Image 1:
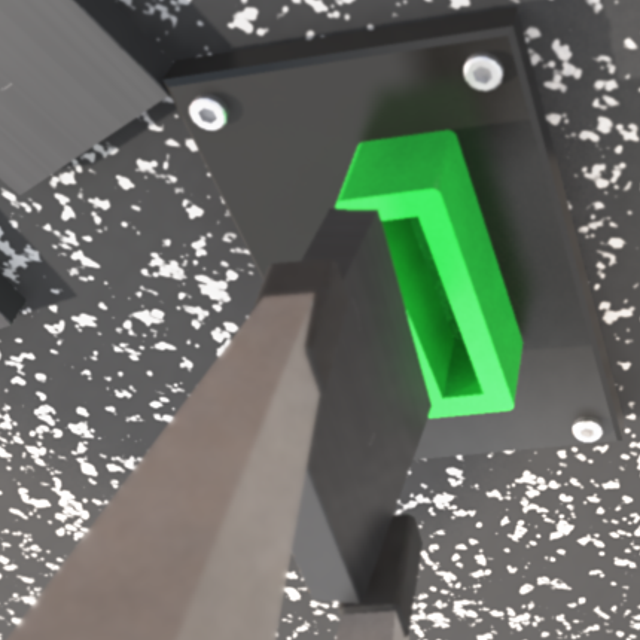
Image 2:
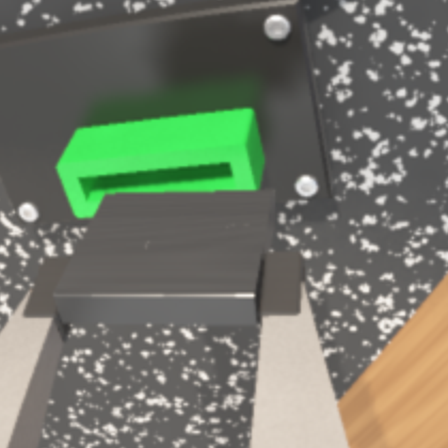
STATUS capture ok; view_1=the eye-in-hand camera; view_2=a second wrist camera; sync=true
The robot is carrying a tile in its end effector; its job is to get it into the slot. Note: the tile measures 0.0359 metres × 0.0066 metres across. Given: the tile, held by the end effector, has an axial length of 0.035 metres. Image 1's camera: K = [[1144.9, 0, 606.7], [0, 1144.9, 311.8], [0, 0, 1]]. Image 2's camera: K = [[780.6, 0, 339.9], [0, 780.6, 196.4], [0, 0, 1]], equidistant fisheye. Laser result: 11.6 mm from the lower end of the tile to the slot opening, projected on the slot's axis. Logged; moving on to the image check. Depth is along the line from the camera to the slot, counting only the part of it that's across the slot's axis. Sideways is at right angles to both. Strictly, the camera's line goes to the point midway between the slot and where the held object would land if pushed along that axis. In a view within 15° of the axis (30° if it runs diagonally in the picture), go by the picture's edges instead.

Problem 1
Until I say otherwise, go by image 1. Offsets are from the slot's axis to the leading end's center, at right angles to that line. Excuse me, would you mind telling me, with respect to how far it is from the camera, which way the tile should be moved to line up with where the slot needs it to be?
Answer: Farther from the camera
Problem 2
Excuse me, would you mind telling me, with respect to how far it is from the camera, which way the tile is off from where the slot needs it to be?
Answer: Too near the camera
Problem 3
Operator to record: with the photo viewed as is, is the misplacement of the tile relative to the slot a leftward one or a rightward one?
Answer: Leftward
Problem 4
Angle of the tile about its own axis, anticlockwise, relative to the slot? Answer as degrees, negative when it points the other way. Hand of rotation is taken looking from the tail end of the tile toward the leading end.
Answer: -5
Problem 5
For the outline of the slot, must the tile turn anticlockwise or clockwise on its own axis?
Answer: anticlockwise
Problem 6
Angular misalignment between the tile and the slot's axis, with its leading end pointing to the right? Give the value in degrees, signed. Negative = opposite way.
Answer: 5
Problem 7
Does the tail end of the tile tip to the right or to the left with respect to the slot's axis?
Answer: left
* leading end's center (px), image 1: x=385, y=313
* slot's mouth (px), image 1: x=431, y=313
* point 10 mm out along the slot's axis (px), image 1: x=420, y=359
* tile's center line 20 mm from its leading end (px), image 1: x=339, y=417
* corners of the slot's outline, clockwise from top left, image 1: x=371, y=221, x=418, y=215, x=484, y=394, x=442, y=398
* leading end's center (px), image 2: x=189, y=204
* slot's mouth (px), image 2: x=155, y=182
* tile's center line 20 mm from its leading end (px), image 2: x=170, y=259
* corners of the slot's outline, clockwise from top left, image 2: x=77, y=177, x=229, y=161, x=236, y=187, x=86, y=202
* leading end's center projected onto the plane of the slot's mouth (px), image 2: x=199, y=172
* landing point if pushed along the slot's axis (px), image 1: x=400, y=260
